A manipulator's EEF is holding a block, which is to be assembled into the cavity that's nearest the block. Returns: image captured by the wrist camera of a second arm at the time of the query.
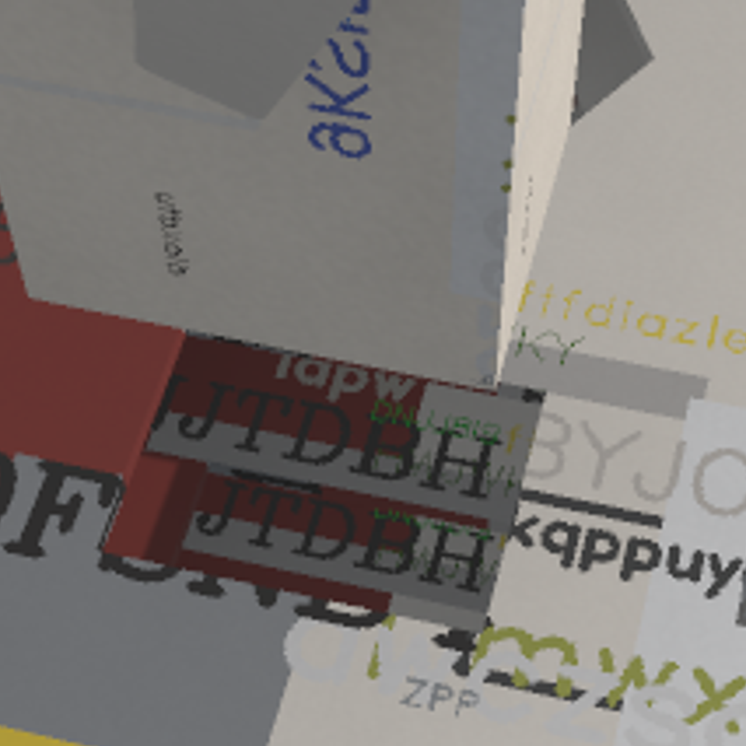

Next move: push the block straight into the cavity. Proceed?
Yes. It's lined up and straight, so guide it straight in.
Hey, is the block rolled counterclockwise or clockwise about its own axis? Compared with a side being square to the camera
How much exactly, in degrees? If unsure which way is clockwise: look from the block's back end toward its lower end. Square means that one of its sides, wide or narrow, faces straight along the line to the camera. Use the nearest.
clockwise, 18.4 degrees
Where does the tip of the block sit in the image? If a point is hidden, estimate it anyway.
(307, 217)
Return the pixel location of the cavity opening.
(325, 469)
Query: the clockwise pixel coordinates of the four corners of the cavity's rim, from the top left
(183, 319), (546, 391), (482, 634), (94, 550)
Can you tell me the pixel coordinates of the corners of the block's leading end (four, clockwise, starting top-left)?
(148, 66), (554, 140), (484, 386), (47, 298)
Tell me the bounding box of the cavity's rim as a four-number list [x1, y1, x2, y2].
[94, 319, 546, 634]
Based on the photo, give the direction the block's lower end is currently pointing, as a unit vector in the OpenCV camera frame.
[0.02, 0.48, 0.88]
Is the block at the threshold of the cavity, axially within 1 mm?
no
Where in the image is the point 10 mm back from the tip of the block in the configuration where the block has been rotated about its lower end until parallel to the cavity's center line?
(299, 119)
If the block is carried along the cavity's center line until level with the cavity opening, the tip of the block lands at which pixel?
(324, 468)
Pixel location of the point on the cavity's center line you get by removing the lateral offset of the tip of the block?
(307, 218)
